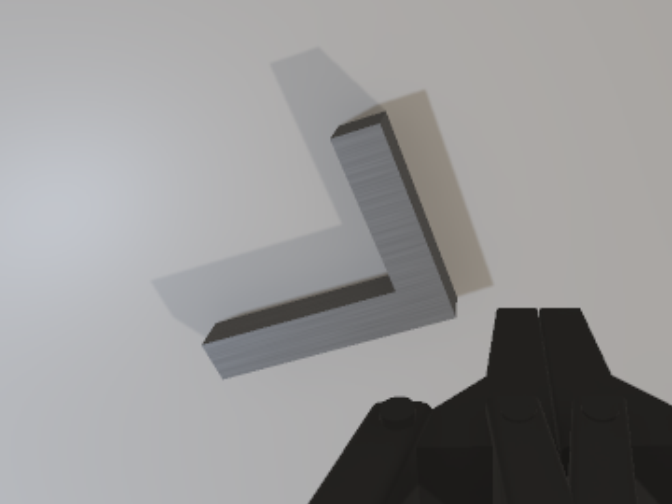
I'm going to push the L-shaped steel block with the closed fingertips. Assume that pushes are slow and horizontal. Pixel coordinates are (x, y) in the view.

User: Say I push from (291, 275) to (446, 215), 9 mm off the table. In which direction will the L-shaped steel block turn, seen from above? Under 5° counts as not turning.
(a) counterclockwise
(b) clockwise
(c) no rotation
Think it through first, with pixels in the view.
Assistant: In the view, it goes mostly right.
The center of mass is at (352, 278).
The push's line passes above the center of mass.
Pushing right, above the center of mass, turns it clockwise.
Answer: b
